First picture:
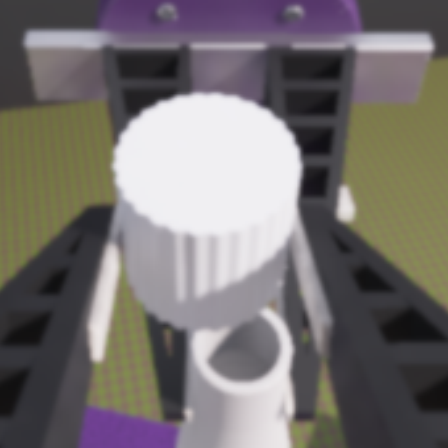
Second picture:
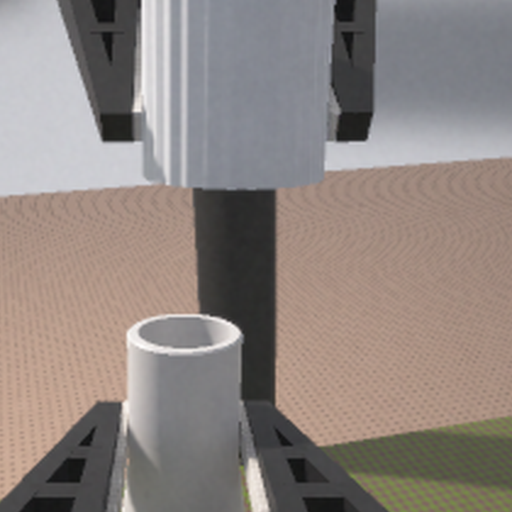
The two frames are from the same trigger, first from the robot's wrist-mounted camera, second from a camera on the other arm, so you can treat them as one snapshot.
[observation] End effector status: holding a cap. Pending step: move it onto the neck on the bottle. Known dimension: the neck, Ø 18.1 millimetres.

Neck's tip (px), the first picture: (241,344)
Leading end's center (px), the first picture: (205,259)
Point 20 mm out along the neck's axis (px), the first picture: (246,284)
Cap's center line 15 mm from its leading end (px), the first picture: (206,201)
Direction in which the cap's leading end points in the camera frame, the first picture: [-0.01, 0.73, 0.68]
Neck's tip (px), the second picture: (184,331)
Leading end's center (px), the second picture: (232,176)
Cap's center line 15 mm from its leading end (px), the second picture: (235,67)
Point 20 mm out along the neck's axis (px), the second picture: (185,205)
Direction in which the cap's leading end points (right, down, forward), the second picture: [0.00, 0.96, 0.29]
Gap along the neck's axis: 25 mm
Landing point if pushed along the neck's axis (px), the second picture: (228,335)
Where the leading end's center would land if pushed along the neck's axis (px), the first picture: (204,334)
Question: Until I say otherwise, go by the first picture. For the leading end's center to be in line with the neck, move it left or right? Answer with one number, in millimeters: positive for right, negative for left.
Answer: +7
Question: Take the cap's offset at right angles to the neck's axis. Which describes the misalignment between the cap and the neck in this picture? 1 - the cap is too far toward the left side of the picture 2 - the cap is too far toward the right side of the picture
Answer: 1
